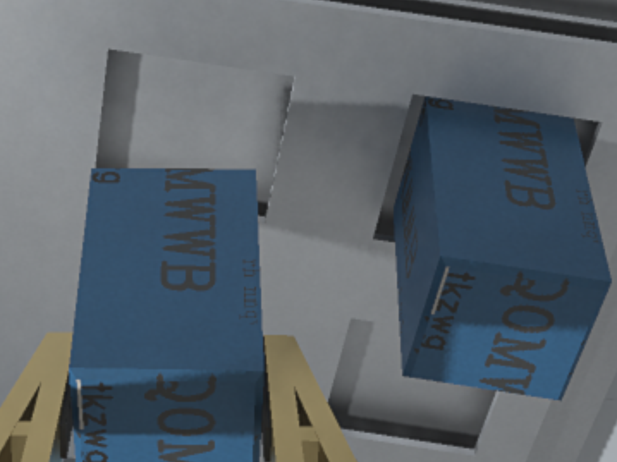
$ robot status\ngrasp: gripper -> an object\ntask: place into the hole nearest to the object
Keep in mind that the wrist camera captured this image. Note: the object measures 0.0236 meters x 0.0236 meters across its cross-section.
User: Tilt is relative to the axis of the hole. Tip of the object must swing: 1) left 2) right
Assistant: 2
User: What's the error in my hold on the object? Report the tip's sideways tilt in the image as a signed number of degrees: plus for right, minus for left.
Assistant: -4°
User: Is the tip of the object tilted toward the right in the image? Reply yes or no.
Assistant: no
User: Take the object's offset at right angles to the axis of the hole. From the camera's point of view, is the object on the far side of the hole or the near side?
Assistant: The near side
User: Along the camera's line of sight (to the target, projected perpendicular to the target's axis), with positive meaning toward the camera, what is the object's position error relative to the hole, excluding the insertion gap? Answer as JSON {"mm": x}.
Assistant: {"mm": 0.8}
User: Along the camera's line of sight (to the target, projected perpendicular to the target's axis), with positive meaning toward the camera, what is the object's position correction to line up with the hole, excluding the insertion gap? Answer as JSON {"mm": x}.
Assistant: {"mm": -0.8}
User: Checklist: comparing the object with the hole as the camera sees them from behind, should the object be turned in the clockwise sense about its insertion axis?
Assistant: Yes
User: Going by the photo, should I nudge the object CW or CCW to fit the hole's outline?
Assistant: Nudge it 7° CW.
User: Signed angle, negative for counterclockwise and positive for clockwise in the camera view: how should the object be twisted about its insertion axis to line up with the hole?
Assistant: 7°
